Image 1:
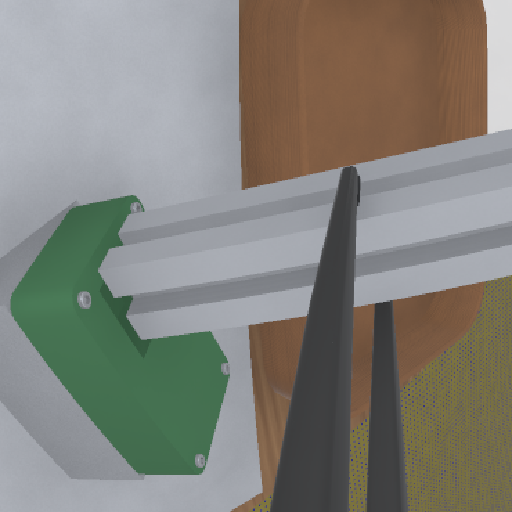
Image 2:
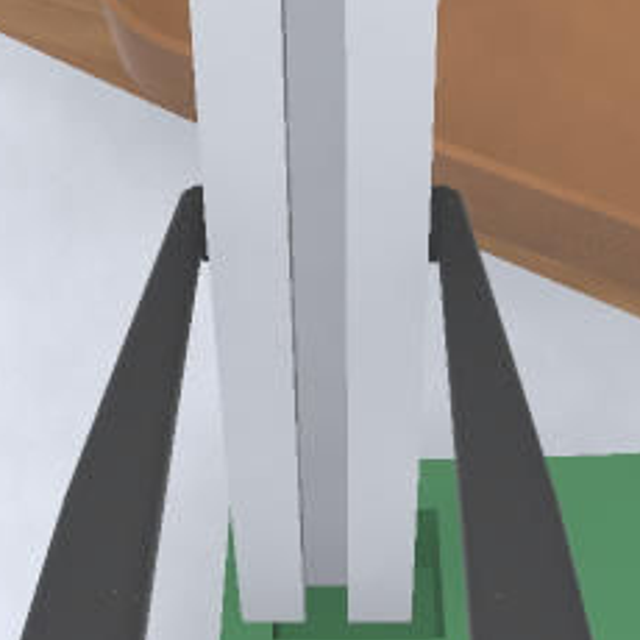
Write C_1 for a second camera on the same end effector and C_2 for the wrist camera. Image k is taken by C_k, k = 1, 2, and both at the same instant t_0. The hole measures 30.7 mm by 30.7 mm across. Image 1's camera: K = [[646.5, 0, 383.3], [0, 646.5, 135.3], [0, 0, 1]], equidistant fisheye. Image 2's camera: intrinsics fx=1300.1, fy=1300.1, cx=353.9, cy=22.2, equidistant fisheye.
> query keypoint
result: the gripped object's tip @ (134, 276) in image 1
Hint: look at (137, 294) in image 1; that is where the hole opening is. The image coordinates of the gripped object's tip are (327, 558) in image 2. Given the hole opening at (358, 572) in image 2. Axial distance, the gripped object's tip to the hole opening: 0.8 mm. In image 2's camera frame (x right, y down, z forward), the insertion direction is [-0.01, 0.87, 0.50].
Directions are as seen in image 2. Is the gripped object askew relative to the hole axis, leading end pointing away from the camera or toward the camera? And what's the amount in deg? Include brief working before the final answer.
Leading end at (327, 558)
50 mm back along its center line: (323, 366)
If it were straight, that would be at (324, 374)
The difference has a component of 8.5 px away from the camera
At about 4.39 px/mm, that's 8.5 / 4.39 = 1.9 mm
Its rear end leans asin(1.9 / 50) = 2° that way, so its leading end points toward the camera
Answer: toward, 2°
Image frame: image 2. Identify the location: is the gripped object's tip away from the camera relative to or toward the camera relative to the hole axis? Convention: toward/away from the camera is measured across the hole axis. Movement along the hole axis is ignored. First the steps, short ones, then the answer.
Image 2: leading end at (327, 558), hole at (358, 572)
Image 1: leading end at (134, 276), hole at (137, 294)
Let g be the gap along the axis, d the offset away from image 2's camera, and s the offset to the right in image 2
s ≈ -5.7 mm
In image 2 it looks 2.5 mm out along the axis: 0.58 g + 0.81 d + 0.02 s = 2.5
In image 1 it looks -0.1 mm out along the axis: 0.84 g + 0.42 d + 0.34 s = -0.1
Solving: g = 0.9 mm, d = 2.6 mm
Answer: away
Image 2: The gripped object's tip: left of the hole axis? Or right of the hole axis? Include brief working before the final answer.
Leading end at (327, 558), hole at (358, 572)
Gap along the axis ≈ 0.8 mm
Pushed straight in, it lands at (327, 561)
Its miss has a component of 30.5 px left
Scale that way ≈ 5.4 px/mm
Offset = 30.5 / 5.4 = 5.6 mm
Answer: left
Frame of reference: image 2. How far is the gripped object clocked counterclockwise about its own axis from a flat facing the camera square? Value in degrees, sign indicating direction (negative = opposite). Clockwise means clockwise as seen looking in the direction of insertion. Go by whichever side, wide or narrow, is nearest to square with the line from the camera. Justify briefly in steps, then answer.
Across its leading end, its midline runs from (246, 557) to (408, 558)
Square to the camera, that would run from (246, 559) to (408, 556)
So it's rolled about 2° clockwise
Answer: -2
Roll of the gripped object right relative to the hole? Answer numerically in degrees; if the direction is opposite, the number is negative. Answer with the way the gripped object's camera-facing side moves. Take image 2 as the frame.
0
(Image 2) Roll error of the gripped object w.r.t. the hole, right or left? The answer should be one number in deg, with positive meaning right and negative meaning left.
0
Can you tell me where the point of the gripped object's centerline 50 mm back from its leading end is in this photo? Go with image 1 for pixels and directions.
(272, 251)
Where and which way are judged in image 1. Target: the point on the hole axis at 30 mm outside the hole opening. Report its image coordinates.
(215, 284)
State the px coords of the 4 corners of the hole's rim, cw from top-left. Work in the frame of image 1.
(132, 231), (169, 297), (143, 359), (99, 290)
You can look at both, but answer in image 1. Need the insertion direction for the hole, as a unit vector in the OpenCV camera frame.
[-0.97, 0.20, 0.15]
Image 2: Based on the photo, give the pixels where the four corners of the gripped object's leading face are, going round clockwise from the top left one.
(251, 498), (406, 499), (410, 622), (242, 621)
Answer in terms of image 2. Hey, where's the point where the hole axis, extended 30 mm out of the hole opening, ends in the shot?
(359, 470)
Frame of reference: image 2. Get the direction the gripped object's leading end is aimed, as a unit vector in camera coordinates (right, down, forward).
[0.00, 0.88, 0.47]
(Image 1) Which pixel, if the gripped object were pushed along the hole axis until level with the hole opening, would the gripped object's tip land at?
(132, 276)
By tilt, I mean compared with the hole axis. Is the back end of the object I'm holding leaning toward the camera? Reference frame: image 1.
No.
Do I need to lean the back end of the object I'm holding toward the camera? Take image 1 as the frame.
Yes.
